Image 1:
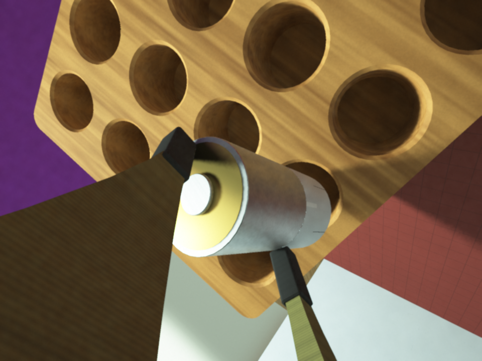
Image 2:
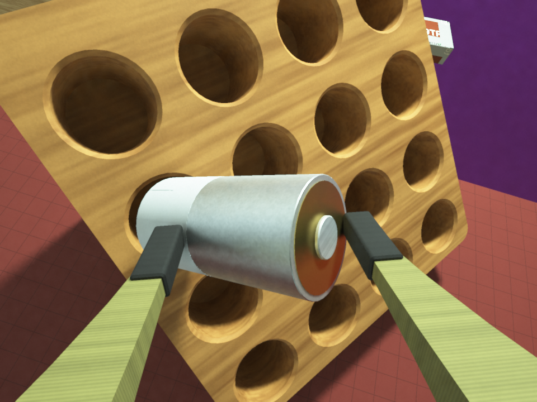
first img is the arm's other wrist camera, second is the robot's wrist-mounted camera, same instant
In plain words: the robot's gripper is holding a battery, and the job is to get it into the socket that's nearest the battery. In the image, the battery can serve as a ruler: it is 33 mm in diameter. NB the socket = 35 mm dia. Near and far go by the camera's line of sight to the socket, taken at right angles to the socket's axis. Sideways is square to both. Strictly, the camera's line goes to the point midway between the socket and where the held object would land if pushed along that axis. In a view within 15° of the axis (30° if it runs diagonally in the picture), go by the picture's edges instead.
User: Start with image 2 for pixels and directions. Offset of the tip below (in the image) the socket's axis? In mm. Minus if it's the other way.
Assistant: -2
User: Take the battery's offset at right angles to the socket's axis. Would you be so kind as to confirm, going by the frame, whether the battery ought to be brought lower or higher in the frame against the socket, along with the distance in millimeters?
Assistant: Lower, 2 mm
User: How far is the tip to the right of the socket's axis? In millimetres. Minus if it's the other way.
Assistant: -1
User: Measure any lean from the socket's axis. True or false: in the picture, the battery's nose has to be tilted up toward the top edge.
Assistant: True
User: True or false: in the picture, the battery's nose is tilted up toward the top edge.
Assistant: False
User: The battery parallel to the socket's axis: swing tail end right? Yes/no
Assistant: no
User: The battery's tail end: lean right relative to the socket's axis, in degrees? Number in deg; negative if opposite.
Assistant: +27.4
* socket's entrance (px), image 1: [301, 197]
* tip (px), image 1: [294, 210]
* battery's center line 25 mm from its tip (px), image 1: [266, 205]
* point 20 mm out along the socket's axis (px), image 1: [293, 212]
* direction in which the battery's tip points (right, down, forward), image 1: [0.59, 0.16, 0.79]
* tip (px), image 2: [176, 221]
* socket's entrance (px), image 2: [174, 218]
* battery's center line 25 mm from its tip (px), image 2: [224, 226]
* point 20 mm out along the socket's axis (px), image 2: [184, 229]
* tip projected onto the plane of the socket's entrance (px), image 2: [171, 215]
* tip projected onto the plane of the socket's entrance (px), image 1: [299, 201]
